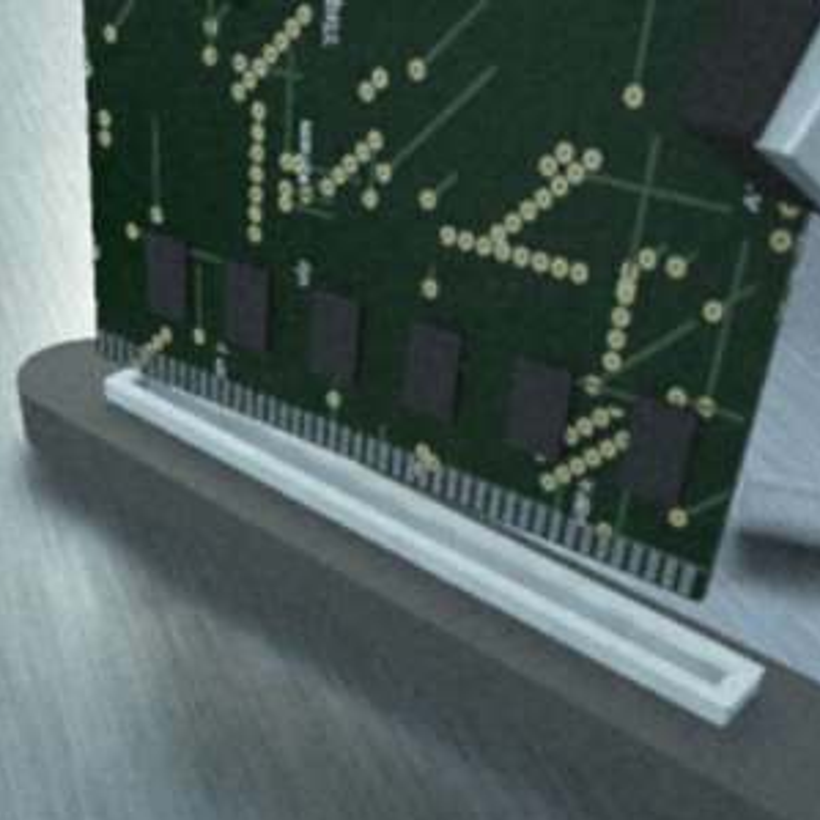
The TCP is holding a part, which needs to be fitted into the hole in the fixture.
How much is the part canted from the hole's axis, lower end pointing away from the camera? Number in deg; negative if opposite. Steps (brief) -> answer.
Lower end at [356, 459]
30 mm back along its center line: [377, 211]
If it were straight, that would be at [370, 223]
The difference has a component of 15.6 px farther from the camera
At about 3.78 px/mm, that's 15.6 / 3.78 = 4.1 mm
Its top leans asin(4.1 / 30) = 8° that way, so its lower end points closer to the camera
Answer: -8
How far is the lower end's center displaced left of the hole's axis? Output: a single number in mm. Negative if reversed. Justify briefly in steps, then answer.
Lower end at [356, 459], hole at [392, 506]
Gap along the axis ≈ 8.1 mm
Pushed straight in, it lands at [353, 512]
Its miss has a component of 38.0 px left
Scale that way ≈ 7.78 px/mm
Offset = 38.0 / 7.78 = 4.9 mm
Answer: 4.9
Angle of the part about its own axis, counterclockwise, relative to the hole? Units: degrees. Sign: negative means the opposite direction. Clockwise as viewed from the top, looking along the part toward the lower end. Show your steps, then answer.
Across its lower end, its midline runs from [111, 358] to [682, 593]
Matched to the hole, that would run from [115, 357] to [679, 595]
So it's rolled about 1° counterclockwise
Answer: 1
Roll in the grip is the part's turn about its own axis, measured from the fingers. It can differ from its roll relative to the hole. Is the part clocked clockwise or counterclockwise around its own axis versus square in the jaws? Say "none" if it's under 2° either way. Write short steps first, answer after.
Across its lower end, its midline runs from [111, 358] to [682, 593]
Square in the fingers, that would run from [171, 343] to [624, 626]
So it's rolled about 14° counterclockwise
Answer: Counterclockwise
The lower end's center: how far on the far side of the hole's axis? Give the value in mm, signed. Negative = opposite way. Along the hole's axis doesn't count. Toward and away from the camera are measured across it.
-2.1
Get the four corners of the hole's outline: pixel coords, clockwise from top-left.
[134, 382], [151, 374], [724, 666], [710, 680]
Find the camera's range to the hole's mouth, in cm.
16.4 cm
